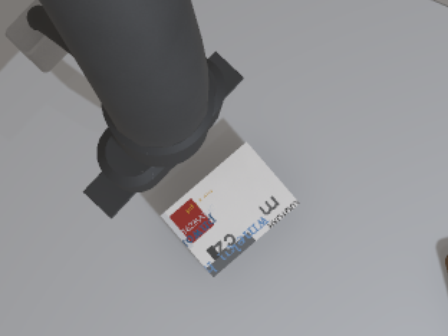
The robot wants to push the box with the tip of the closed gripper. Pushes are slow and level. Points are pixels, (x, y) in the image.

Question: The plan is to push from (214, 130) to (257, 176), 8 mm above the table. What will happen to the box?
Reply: It slides, and turns clockwise by about 35° (seen from above).
